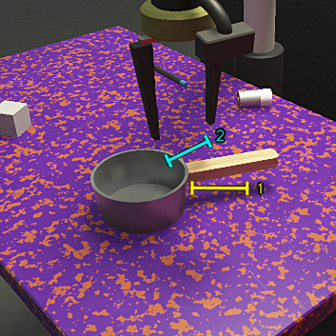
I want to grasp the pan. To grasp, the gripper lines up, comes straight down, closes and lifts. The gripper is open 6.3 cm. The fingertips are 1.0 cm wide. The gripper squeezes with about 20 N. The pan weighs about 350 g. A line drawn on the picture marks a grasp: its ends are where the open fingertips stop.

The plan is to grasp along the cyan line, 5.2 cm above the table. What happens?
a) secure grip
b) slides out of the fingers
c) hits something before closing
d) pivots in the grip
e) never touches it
e
